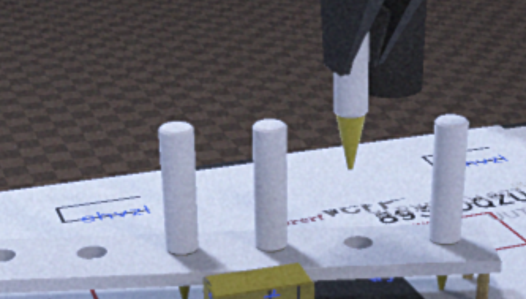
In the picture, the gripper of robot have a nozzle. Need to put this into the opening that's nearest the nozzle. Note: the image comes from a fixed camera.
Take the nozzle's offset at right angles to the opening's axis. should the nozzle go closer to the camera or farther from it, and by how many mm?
closer to the camera, 3.9 mm
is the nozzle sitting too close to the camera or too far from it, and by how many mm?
too far from the camera, 3.9 mm
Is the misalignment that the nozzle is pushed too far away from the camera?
Yes
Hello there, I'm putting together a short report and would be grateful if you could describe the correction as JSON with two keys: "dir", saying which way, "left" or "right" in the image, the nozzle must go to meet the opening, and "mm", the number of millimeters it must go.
{"dir": "right", "mm": 4.0}
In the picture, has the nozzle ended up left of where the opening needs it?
Yes
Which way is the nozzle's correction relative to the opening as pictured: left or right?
Right
